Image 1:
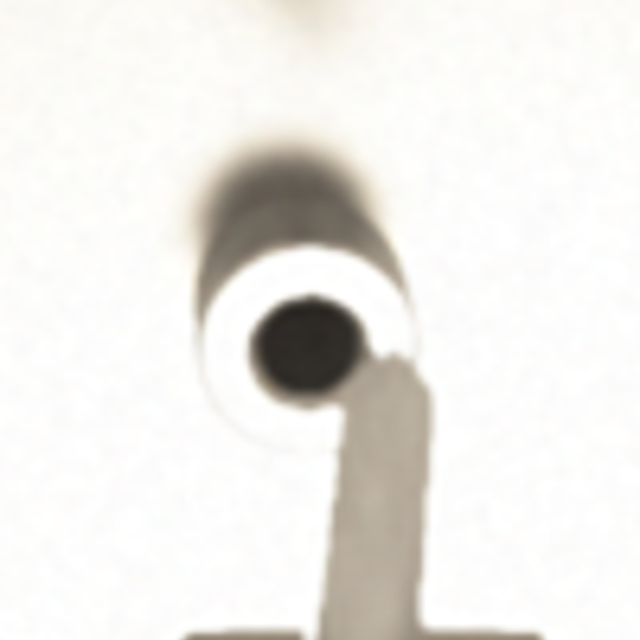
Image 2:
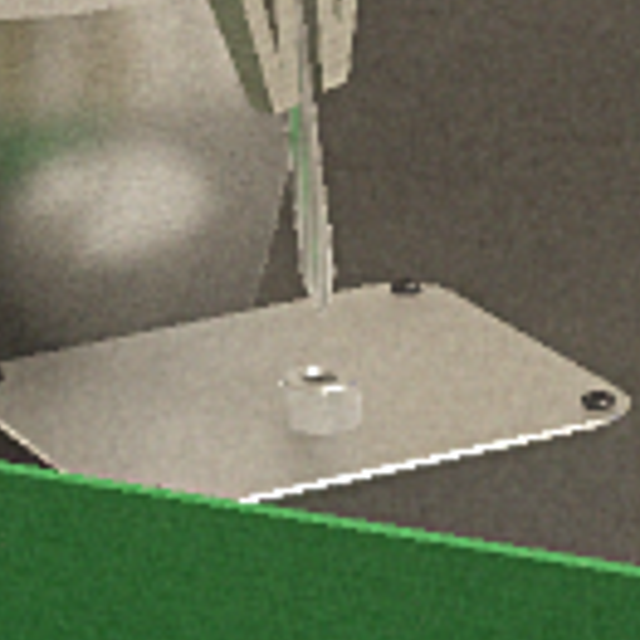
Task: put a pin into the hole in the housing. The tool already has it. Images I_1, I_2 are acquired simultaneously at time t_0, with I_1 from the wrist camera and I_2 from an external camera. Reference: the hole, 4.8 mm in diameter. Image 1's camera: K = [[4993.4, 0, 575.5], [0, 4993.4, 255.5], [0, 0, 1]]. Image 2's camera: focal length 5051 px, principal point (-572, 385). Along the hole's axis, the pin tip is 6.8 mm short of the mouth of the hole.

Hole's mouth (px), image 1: (309, 352)
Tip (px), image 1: (394, 351)
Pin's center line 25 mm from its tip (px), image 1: (372, 588)
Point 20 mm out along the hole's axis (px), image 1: (335, 526)
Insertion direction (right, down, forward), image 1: [-0.10, -0.33, 0.94]
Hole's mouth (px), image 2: (320, 376)
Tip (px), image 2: (323, 316)
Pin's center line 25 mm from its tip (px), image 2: (302, 143)
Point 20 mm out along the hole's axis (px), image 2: (314, 232)
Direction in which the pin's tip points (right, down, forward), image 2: [0.18, 0.90, 0.40]
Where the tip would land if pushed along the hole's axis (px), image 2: (325, 365)
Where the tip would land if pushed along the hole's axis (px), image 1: (383, 297)
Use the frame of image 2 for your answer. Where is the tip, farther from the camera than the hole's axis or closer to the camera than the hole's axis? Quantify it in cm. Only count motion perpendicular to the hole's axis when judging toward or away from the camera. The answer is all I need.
Farther, 0.41 cm
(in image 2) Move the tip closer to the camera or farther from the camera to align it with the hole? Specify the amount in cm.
Closer, 0.41 cm
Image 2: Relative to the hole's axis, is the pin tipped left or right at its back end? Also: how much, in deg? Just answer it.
Left, 4°
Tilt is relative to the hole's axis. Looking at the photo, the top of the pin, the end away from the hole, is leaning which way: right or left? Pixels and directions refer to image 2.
left
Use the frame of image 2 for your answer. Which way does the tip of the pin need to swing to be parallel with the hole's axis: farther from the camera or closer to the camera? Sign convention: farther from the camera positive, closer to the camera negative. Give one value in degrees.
-4
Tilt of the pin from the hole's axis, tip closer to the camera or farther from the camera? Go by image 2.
Farther
